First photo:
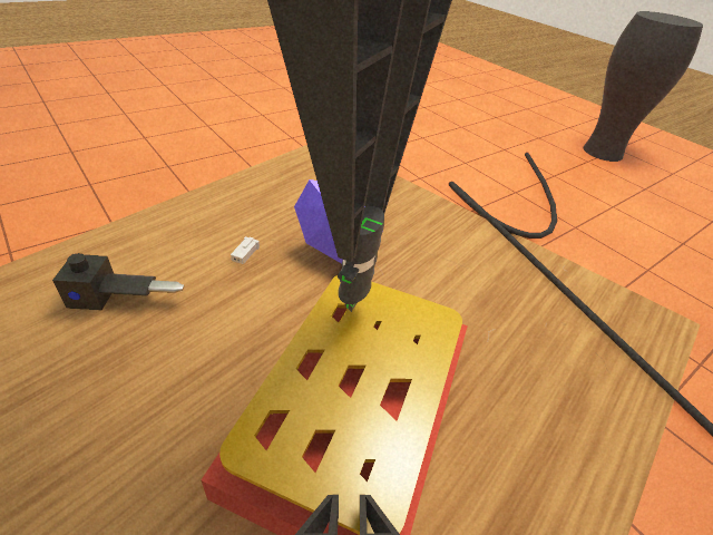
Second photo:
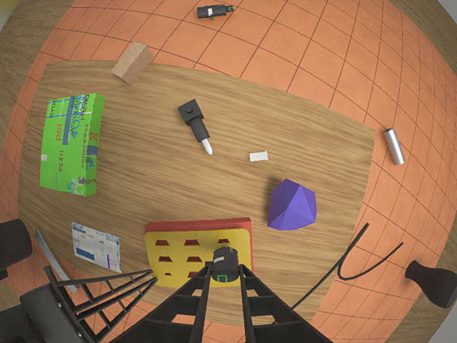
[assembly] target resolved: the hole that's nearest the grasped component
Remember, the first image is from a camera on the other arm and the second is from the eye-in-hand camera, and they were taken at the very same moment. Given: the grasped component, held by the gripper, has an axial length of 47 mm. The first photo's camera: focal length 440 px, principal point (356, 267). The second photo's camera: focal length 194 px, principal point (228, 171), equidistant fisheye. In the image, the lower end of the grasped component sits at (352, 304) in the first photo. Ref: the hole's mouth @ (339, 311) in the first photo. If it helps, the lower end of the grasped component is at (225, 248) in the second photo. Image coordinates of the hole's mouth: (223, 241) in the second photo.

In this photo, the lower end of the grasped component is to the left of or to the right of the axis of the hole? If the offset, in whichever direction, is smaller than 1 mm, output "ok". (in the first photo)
right

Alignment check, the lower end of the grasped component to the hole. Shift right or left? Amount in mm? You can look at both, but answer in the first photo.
5.4 mm left

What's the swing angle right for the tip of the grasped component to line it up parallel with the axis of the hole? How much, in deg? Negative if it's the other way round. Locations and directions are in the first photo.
2

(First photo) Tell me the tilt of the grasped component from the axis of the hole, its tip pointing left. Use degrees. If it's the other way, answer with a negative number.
2
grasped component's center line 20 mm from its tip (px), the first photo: (357, 272)
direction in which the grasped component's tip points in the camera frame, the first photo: [-0.13, 0.73, 0.67]
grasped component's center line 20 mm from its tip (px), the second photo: (225, 258)
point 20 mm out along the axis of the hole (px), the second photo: (222, 249)
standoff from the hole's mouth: 5.2 mm
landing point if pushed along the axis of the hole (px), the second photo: (225, 246)
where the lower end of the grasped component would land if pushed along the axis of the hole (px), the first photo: (351, 312)

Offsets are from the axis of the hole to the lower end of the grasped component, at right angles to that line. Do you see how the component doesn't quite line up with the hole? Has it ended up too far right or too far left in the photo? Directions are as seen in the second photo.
It's ended up too far right.

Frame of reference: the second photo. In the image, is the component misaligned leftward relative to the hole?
No
